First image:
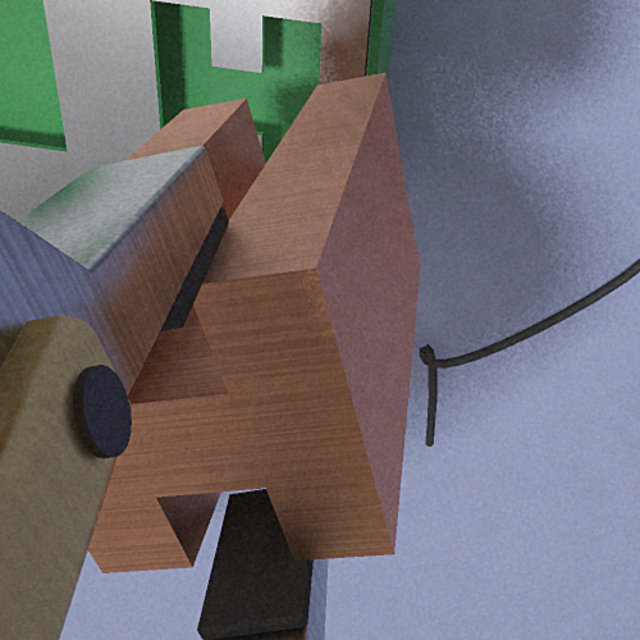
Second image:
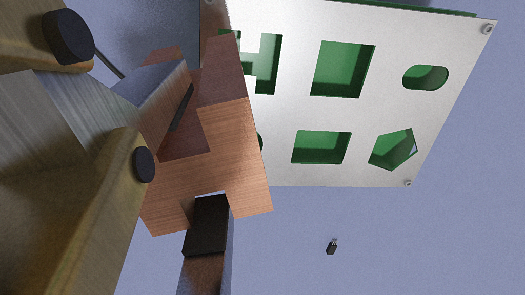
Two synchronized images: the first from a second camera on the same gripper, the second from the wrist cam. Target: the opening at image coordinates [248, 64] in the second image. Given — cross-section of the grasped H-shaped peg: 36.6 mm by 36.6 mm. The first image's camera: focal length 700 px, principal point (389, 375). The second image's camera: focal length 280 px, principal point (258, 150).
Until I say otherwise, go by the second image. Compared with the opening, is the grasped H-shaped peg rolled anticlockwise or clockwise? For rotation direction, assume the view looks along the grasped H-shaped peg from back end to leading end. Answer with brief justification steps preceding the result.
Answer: Across its leading end, its midline runs from (167, 89) to (243, 72)
Matched to the opening, that would run from (165, 78) to (244, 83)
So it's rolled about 17° anticlockwise
Final answer: anticlockwise
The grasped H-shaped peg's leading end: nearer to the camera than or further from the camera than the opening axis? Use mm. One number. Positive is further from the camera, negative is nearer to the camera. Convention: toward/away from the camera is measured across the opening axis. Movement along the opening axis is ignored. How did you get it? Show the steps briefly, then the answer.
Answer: The second image: leading end at (205, 81), opening at (248, 64)
The first image: leading end at (308, 192), opening at (237, 101)
Let g be the gap along the axis, d the offset away from the second image's camera, and s the offset to the right in the second image
s ≈ -23.5 mm
In the second image it looks 1.7 mm out along the axis: 0.29 g + 0.93 d + 0.21 s = 1.7
In the first image it looks 2.1 mm out along the axis: 0.36 g - 0.6 d + 0.72 s = 2.1
Solving: g = 42.6 mm, d = -6.1 mm
Final answer: -6.1
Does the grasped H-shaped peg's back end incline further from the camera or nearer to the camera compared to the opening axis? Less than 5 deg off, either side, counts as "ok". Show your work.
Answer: If it were straight, the grasped H-shaped peg would be seen about 20° from end-on
It's seen about 20° from end-on
Its back end leans 20 - 20 = 0°
Final answer: ok
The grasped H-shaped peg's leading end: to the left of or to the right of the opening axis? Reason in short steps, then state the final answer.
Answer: Leading end at (205, 81), opening at (248, 64)
Gap along the axis ≈ 42.1 mm
Pushed straight in, it lands at (208, 56)
Its miss has a component of 39.0 px to the left
Scale that way ≈ 1.66 px/mm
Offset = 39.0 / 1.66 = 23.5 mm
Final answer: left
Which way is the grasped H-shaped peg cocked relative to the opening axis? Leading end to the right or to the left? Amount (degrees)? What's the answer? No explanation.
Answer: 0 deg
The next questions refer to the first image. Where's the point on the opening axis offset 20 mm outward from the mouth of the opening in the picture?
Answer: (213, 126)
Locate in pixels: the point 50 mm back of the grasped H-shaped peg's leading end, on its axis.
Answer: (242, 335)
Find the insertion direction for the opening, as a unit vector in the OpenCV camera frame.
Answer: [0.08, -0.58, 0.81]
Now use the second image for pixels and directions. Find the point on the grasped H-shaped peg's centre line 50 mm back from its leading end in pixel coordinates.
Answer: (198, 134)
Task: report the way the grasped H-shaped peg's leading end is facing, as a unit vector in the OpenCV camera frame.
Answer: [-0.11, -0.55, 0.83]
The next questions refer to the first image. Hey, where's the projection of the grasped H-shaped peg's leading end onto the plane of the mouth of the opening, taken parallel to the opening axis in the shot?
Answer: (339, 126)
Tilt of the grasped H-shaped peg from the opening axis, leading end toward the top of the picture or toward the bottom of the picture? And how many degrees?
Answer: 0 deg
